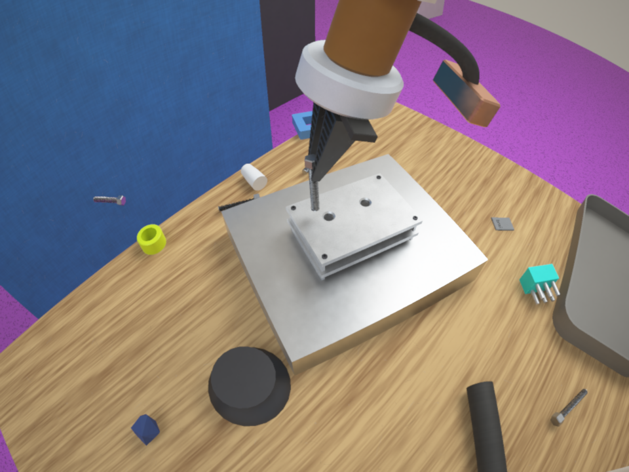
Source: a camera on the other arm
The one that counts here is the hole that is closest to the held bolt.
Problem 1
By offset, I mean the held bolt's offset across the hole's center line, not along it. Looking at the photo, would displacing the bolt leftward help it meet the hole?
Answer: No
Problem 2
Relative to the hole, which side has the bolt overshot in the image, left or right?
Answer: Left
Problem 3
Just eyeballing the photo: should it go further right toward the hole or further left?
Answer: It should go further right.
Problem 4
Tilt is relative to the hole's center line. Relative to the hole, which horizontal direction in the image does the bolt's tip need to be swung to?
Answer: Left
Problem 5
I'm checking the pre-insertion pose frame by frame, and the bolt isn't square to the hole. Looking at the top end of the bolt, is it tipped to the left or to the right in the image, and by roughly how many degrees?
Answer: To the left, about 3°
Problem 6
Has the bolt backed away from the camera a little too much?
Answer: No
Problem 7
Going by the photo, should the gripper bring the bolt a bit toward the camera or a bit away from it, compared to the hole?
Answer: A bit away from the camera, 2.1 mm.
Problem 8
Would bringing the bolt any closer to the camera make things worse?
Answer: Yes
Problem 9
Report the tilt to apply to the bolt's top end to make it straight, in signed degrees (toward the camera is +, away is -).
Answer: +10°
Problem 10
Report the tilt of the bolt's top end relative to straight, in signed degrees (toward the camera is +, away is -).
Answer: -10°
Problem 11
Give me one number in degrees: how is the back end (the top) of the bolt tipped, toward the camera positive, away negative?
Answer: -10°
